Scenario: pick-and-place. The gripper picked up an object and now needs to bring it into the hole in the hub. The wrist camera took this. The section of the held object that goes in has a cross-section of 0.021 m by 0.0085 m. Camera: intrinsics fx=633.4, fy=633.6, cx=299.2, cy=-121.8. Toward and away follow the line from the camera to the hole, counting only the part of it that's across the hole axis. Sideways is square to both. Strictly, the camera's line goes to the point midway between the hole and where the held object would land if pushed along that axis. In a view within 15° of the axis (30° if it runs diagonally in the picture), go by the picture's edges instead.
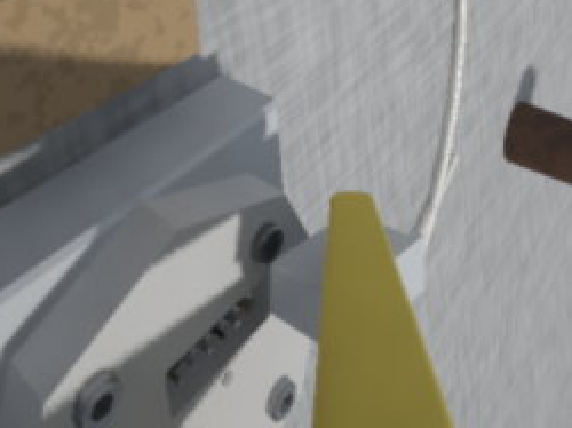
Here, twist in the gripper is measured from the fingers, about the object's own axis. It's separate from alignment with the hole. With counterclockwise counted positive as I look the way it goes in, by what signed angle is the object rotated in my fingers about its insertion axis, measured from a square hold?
-12°
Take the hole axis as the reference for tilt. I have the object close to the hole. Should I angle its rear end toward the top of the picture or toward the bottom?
Bottom
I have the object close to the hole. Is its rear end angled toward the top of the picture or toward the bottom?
Top
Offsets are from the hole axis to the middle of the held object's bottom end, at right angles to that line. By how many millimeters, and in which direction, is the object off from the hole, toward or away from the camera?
3.2 mm away from the camera
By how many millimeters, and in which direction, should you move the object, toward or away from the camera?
3.2 mm toward the camera
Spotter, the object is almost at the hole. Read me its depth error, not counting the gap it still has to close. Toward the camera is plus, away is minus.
-3.2 mm
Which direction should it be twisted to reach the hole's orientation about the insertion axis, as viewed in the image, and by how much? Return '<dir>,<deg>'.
counterclockwise,12
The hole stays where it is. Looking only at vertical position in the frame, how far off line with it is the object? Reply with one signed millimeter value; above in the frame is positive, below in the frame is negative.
+17.2 mm
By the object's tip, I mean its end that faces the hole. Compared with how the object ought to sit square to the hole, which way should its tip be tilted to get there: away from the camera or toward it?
Toward it
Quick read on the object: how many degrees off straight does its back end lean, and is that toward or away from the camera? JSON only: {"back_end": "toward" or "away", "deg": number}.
{"back_end": "toward", "deg": 5}
